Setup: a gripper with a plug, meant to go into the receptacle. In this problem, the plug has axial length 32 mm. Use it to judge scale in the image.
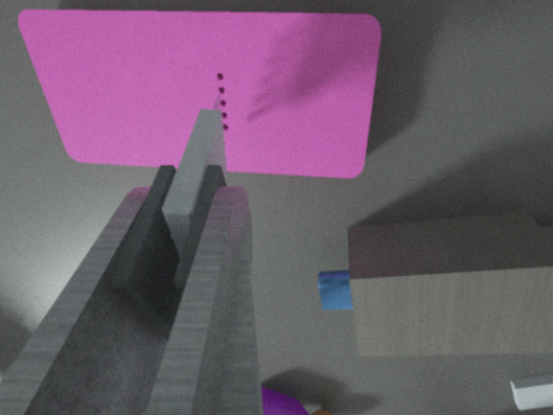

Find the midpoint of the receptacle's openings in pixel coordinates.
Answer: (222, 102)
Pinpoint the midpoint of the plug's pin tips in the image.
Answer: (221, 121)
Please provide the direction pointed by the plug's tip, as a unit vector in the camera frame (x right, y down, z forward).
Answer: [0.00, -0.79, 0.61]
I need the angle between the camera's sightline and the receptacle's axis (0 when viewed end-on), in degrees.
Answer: 21 degrees
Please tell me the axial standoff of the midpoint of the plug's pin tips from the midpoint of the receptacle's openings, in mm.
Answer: 5.7 mm
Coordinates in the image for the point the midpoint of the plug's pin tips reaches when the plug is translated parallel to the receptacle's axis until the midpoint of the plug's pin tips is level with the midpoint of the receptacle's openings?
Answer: (229, 116)
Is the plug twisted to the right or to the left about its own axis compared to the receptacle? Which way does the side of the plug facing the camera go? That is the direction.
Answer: right
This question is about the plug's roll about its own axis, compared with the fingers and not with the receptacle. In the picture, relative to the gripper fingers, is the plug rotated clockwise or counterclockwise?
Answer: It's rotated clockwise.
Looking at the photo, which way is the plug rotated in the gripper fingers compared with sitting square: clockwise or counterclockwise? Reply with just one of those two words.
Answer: clockwise
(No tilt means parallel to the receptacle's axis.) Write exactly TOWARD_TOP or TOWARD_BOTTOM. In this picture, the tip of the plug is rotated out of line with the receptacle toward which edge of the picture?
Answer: TOWARD_TOP
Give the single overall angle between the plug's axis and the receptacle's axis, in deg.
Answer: 22 degrees
